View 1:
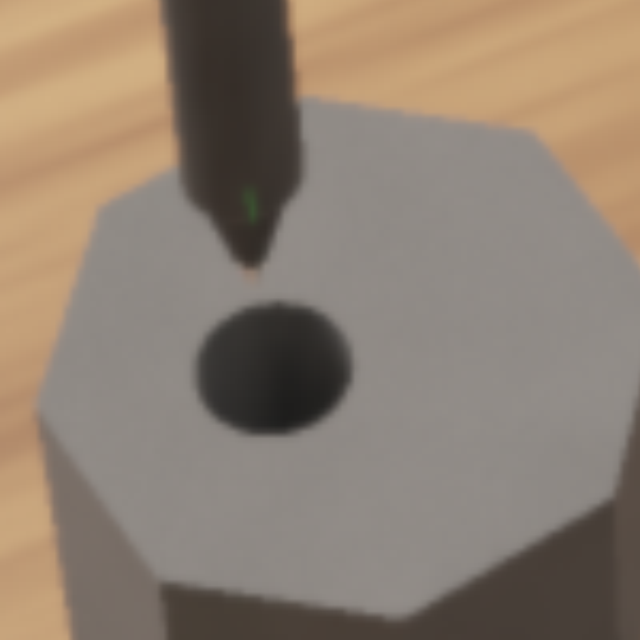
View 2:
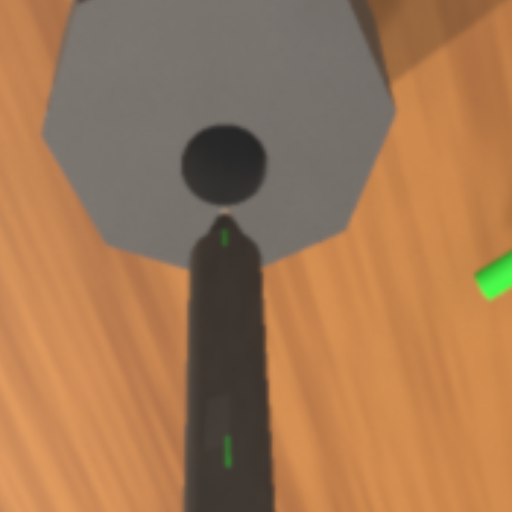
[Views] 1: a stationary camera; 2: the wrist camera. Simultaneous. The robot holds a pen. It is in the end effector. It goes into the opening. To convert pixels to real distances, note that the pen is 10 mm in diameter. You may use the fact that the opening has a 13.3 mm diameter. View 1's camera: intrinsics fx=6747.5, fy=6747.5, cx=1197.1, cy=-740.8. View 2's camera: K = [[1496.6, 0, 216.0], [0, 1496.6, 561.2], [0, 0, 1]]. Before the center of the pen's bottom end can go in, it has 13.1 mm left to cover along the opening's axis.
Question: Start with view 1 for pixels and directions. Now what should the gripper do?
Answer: It's lined up and straight, so guide it straight in.
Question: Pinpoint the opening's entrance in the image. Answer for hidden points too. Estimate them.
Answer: (274, 368)
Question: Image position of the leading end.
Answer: (253, 280)
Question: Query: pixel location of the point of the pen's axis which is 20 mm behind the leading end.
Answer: (238, 139)
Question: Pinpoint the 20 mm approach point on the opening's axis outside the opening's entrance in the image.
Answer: (259, 231)
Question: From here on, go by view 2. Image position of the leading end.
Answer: (224, 210)
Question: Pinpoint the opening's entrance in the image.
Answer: (224, 165)
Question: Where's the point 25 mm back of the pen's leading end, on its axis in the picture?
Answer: (226, 296)
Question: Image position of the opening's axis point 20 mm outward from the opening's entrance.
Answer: (225, 227)
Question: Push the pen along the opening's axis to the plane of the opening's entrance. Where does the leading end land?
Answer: (224, 171)
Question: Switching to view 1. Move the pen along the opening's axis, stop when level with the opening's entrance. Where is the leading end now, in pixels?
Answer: (262, 369)
